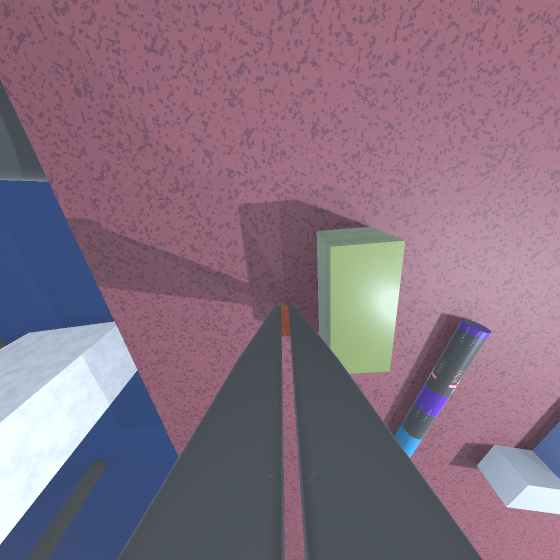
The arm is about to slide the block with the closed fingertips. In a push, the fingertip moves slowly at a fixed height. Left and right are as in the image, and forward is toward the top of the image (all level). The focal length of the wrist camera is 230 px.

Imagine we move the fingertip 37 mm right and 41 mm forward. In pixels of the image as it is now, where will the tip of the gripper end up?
(348, 246)

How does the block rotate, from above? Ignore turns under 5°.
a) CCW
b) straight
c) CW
c
